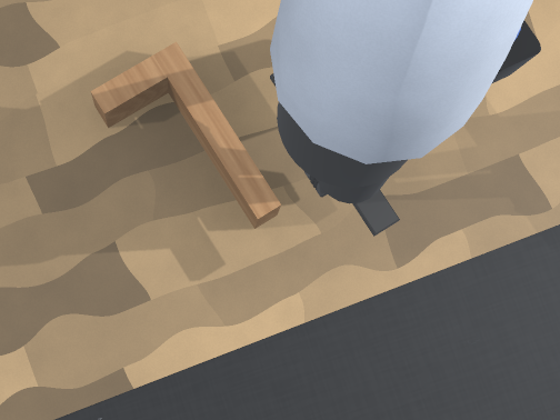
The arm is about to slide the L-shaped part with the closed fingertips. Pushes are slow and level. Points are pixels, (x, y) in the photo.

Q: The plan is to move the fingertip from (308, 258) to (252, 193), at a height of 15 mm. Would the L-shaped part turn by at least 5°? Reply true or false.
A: false
